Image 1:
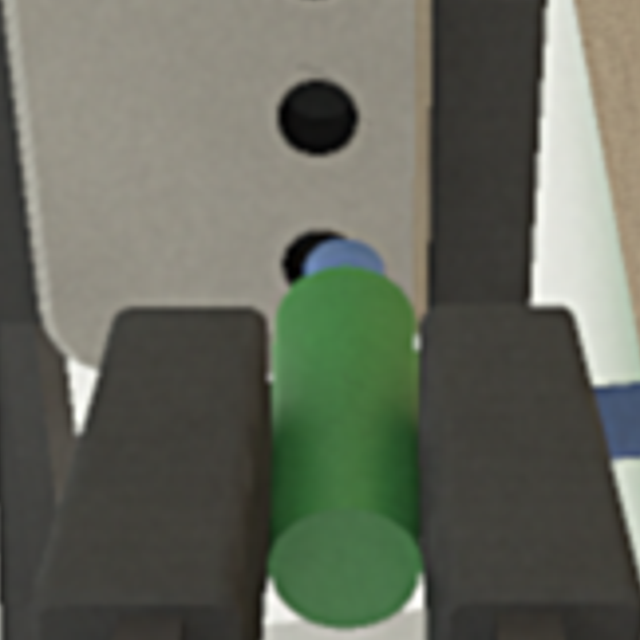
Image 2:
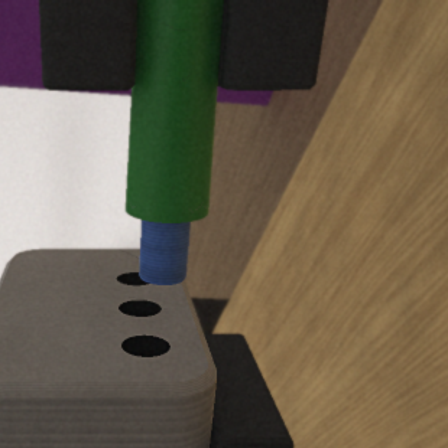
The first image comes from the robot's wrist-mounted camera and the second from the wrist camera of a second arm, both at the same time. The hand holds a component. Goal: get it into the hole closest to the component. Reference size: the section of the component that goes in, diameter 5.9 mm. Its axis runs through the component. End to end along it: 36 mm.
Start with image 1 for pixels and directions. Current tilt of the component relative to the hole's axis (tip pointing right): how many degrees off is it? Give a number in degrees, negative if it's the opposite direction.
0
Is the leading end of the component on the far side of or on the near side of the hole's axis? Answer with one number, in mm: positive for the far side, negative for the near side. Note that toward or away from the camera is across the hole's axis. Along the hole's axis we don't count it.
-3
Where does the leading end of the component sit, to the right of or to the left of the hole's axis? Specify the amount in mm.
Right, 2 mm
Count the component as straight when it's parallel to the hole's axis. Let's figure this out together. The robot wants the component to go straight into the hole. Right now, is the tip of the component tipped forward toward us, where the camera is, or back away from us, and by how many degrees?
Forward toward us, 2 degrees.
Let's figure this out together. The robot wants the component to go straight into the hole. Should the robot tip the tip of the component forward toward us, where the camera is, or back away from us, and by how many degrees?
Back away from us, 2 degrees.
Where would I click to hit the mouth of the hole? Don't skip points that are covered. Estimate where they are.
(320, 265)
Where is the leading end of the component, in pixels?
(345, 273)
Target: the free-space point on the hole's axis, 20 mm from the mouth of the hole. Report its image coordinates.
(315, 390)
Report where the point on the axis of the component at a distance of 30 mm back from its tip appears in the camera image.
(345, 511)
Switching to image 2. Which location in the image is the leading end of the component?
(162, 276)
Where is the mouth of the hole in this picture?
(145, 345)
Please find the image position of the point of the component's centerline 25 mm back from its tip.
(176, 54)
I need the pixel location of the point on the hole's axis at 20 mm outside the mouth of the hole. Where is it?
(152, 186)
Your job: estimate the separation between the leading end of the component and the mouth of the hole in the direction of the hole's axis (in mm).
8 mm
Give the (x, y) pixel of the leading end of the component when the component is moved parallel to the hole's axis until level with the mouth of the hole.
(159, 334)
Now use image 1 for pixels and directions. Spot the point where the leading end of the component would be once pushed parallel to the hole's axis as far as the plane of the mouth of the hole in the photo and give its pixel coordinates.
(346, 227)
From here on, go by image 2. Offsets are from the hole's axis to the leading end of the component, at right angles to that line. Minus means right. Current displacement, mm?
-2 mm
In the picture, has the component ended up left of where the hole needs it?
No
